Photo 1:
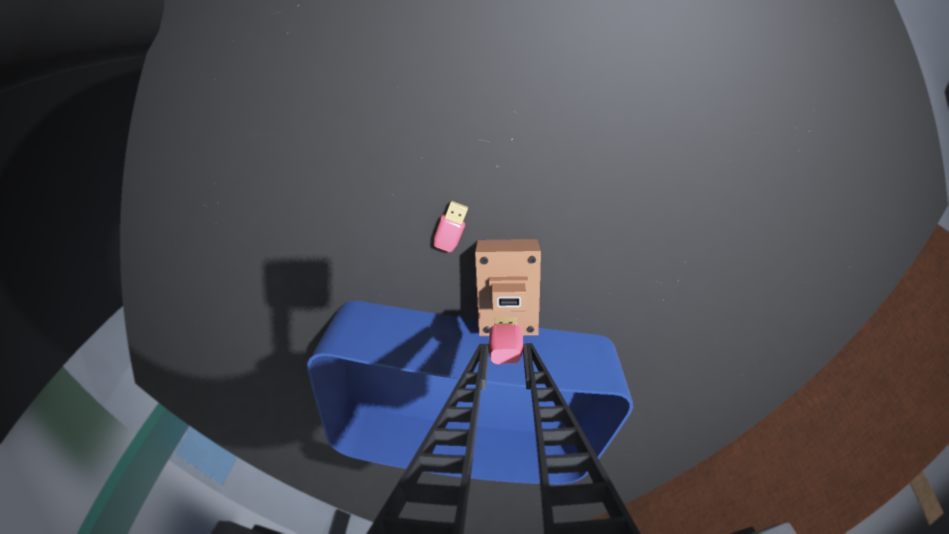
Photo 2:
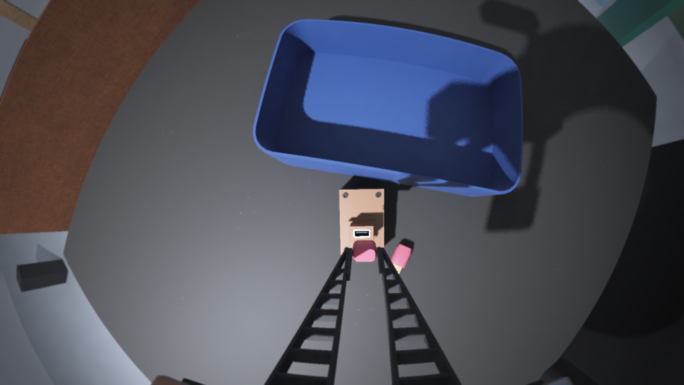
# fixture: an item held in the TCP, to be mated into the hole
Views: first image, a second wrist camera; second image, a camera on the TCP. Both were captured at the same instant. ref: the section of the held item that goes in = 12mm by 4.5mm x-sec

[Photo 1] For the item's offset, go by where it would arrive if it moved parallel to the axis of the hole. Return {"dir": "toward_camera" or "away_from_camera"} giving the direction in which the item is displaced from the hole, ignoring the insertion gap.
{"dir": "toward_camera"}
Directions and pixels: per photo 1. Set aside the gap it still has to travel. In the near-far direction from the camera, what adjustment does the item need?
Move it farther from the camera.
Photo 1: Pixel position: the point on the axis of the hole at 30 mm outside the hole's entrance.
(509, 327)
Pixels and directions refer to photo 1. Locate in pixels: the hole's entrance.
(509, 301)
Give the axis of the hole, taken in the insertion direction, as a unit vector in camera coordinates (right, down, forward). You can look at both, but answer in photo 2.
[0.08, -0.07, 0.99]
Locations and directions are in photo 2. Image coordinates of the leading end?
(364, 242)
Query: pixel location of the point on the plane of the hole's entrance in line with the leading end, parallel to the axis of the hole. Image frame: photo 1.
(505, 299)
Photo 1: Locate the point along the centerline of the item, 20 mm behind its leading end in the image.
(505, 340)
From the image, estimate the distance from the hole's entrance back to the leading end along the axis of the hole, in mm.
25.1
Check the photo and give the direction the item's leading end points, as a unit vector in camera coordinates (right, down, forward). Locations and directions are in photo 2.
[0.08, -0.07, 0.99]
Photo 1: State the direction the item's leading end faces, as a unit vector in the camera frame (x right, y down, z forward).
[0.07, -0.38, 0.92]
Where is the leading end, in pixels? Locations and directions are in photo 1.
(505, 320)
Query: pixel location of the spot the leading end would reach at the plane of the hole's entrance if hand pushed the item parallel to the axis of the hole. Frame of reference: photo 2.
(364, 235)
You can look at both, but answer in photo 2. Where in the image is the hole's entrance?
(361, 233)
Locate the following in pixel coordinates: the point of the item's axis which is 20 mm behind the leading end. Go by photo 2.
(364, 249)
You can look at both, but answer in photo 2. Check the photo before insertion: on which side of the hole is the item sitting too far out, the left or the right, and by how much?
The right, 2.3 mm
